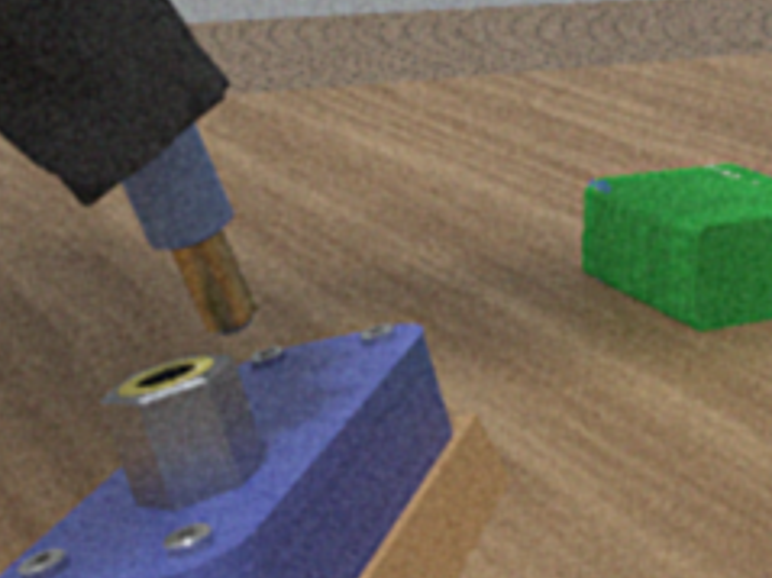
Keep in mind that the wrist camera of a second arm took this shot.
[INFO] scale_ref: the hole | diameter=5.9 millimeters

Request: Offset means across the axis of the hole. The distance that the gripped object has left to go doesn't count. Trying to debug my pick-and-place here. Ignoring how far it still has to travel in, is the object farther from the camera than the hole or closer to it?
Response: Farther
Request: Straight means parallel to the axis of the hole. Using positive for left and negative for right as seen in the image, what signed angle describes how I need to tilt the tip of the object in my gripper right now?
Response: 5.4°
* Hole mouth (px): (165, 376)
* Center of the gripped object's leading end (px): (234, 324)
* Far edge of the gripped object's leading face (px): (231, 318)
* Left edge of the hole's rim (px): (135, 386)
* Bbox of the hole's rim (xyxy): [135, 364, 196, 388]
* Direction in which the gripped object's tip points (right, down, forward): [0.29, 0.85, 0.44]
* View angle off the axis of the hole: 77.2°
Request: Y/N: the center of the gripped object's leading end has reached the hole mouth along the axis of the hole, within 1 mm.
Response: Yes
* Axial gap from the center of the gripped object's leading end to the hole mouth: 0.9 mm
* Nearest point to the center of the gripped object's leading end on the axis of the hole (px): (162, 367)
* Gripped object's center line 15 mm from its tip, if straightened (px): (187, 181)
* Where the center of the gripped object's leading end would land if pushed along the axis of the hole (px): (237, 333)
